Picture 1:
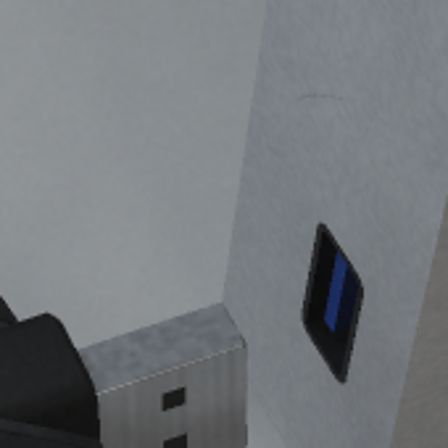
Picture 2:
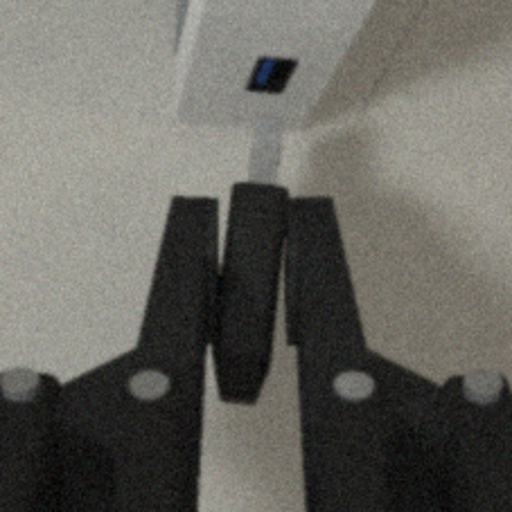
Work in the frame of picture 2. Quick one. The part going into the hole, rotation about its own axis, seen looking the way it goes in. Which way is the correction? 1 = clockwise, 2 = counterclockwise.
1
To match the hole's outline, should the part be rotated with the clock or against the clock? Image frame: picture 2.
with
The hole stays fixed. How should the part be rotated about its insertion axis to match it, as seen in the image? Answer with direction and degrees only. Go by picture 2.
clockwise 9 degrees
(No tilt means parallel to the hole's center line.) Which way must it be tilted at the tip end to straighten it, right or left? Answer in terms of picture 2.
left
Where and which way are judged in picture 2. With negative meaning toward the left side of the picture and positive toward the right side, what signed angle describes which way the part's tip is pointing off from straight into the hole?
+6°
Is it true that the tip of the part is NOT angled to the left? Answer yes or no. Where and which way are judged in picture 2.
yes
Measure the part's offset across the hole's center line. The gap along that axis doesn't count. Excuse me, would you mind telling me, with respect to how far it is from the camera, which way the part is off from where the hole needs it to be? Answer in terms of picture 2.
Too far from the camera
